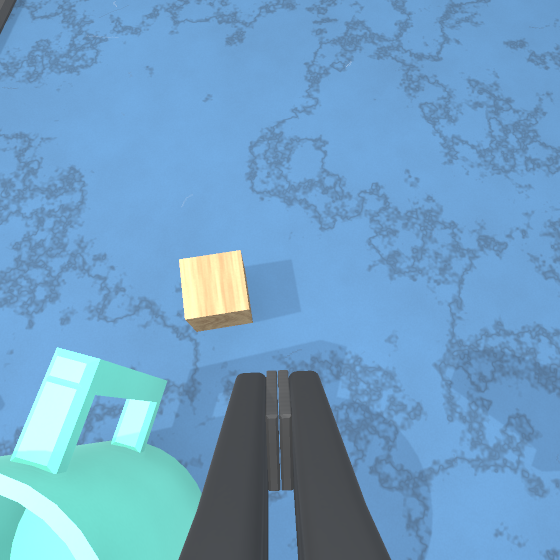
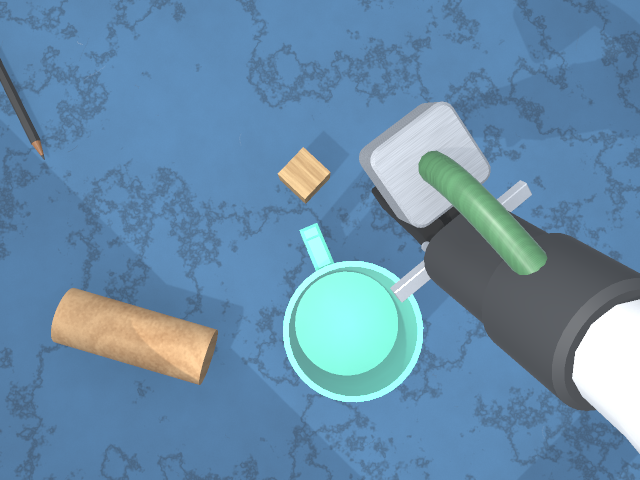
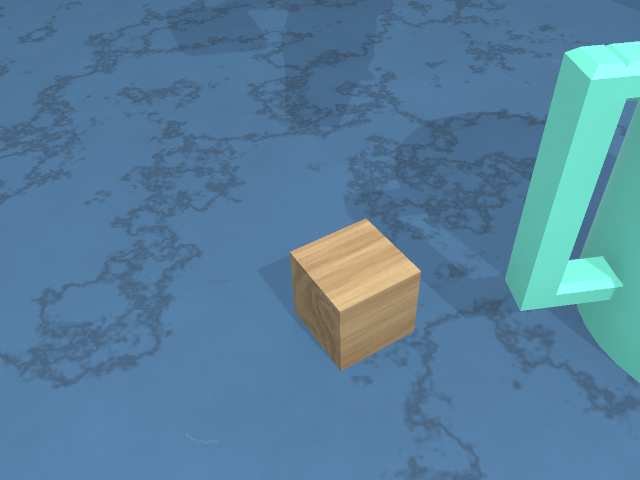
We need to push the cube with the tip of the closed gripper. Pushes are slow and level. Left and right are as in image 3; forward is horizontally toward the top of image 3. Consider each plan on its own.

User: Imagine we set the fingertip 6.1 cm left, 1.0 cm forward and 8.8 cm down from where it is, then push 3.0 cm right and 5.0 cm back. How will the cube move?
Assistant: It slides, and turns clockwise by about 35° (seen from above).

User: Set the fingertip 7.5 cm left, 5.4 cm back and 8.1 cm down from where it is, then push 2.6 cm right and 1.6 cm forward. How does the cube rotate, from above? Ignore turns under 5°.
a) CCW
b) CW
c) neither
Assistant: b

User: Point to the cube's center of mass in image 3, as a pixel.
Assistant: (353, 292)

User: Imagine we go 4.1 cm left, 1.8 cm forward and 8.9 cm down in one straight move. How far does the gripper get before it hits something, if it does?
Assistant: All the way

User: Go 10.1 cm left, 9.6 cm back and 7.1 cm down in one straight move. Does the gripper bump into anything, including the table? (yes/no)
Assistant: no

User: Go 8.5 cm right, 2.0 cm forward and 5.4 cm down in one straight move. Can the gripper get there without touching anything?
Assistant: Yes.
